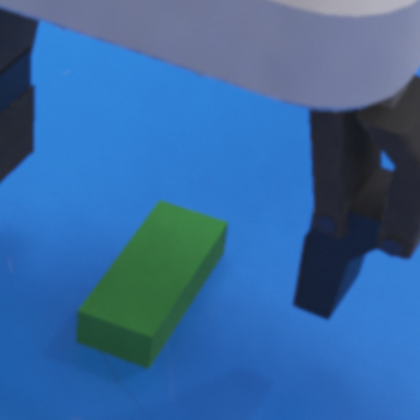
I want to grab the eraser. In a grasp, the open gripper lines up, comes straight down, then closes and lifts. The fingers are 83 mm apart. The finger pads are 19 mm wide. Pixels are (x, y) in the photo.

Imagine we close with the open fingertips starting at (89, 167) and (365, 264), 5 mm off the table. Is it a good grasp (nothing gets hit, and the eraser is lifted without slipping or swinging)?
No
